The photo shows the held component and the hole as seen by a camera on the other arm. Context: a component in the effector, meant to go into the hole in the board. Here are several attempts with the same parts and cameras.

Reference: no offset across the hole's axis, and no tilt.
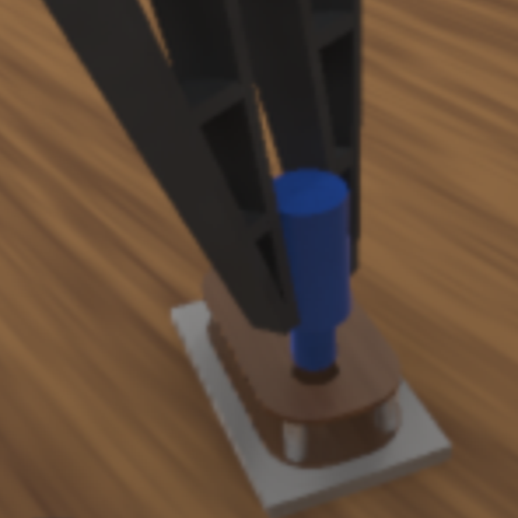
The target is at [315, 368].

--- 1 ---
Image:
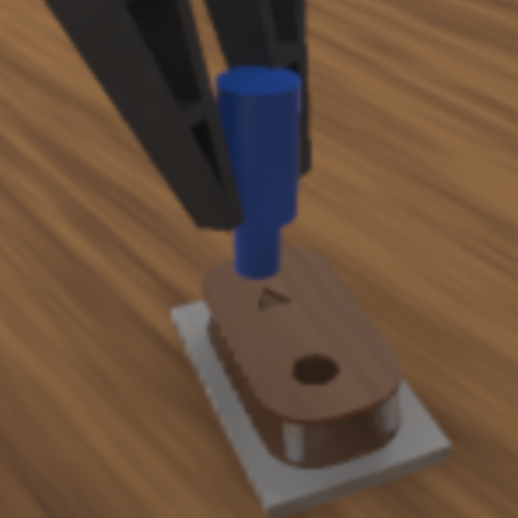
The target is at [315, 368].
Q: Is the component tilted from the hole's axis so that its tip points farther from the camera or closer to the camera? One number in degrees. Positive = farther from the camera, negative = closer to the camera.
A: -5
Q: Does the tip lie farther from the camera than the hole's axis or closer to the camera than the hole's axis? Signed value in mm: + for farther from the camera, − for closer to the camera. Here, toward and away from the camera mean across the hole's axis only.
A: 6.3
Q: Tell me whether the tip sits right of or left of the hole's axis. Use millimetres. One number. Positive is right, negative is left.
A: -10.6
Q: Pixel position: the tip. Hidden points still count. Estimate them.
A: [257, 268]
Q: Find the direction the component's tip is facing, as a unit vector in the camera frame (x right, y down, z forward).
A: [0.00, 0.90, 0.43]
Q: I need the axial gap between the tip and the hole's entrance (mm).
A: 23.3

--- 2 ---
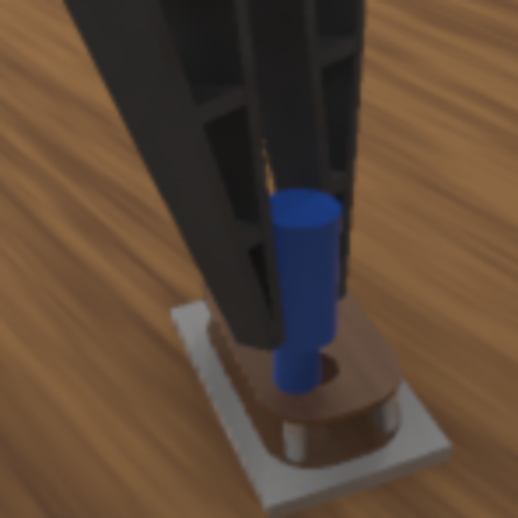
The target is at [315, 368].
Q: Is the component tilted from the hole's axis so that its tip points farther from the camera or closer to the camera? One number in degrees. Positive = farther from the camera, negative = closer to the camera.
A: -5
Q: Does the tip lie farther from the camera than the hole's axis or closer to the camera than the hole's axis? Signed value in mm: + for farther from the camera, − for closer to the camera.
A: -4.4
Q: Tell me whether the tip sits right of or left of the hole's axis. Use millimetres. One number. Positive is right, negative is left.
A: -4.2
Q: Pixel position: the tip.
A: [296, 381]
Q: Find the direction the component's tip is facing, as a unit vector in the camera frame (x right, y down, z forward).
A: [0.01, 0.90, 0.44]
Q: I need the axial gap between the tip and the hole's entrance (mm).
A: 0.7

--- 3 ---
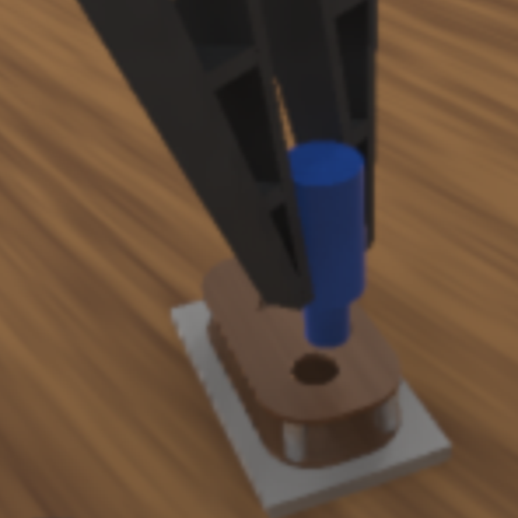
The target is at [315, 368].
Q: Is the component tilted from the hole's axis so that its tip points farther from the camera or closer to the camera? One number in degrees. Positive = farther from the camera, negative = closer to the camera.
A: 0
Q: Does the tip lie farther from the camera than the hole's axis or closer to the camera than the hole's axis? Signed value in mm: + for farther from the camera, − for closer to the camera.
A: -1.2
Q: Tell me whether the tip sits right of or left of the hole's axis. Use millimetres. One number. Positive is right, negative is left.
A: 3.0
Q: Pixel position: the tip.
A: [327, 334]
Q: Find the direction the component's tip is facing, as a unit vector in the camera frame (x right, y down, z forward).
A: [0.07, 0.85, 0.52]
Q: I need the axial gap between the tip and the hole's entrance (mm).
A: 10.5
